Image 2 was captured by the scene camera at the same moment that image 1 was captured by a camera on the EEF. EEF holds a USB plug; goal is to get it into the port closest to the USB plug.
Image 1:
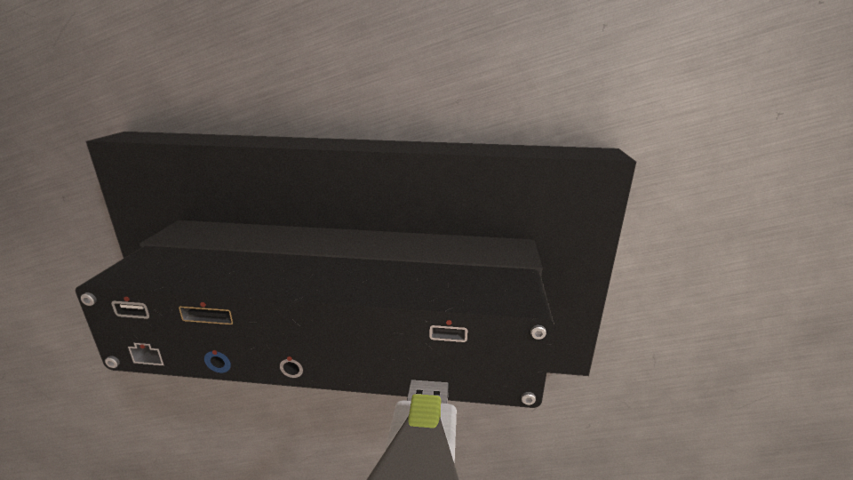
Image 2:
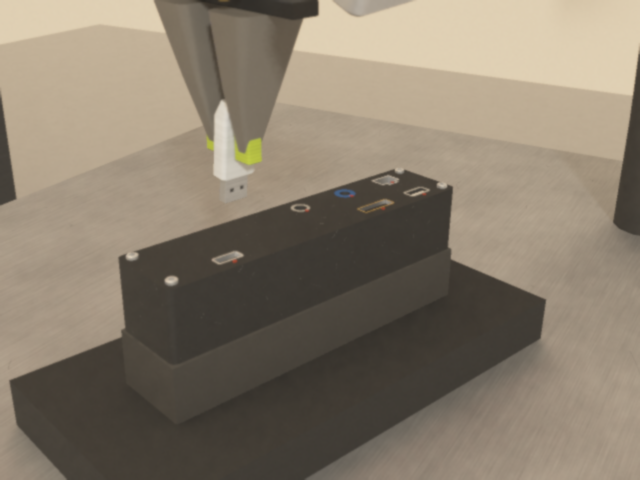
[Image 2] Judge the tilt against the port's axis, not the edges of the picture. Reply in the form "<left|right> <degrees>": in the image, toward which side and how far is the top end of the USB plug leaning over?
right 3
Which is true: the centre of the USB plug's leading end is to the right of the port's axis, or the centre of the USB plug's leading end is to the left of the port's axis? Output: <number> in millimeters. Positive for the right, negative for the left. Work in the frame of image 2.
3.4
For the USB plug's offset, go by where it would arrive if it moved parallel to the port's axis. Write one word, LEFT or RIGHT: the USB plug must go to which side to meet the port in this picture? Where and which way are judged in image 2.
LEFT
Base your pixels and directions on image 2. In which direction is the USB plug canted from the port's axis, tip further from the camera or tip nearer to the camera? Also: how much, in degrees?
further, 5°
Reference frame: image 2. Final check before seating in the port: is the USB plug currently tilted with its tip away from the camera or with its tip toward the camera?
It is tilted with its tip 5° away from the camera.
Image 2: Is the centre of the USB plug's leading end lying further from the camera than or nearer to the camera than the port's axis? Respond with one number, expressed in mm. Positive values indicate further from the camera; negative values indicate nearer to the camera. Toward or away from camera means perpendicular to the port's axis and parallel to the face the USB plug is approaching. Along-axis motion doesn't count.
2.8
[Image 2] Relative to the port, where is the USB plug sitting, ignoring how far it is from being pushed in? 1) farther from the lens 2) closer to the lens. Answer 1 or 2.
1
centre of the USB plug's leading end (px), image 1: [429, 386]
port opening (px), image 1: [448, 333]
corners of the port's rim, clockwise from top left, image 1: [432, 327], [465, 329], [464, 340], [431, 337]
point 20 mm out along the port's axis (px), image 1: [444, 370]
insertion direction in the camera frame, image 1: [0.11, -0.42, 0.90]
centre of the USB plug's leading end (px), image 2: [233, 198]
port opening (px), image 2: [227, 257]
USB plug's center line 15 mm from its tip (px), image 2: [234, 167]
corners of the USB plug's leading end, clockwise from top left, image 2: [219, 200], [240, 193], [247, 197], [225, 203]
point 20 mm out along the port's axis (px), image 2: [226, 216]
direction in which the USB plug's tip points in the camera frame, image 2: [-0.08, 0.87, 0.49]
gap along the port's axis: 27.4 mm
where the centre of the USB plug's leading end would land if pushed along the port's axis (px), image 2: [235, 254]
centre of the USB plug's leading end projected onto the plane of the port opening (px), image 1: [436, 333]
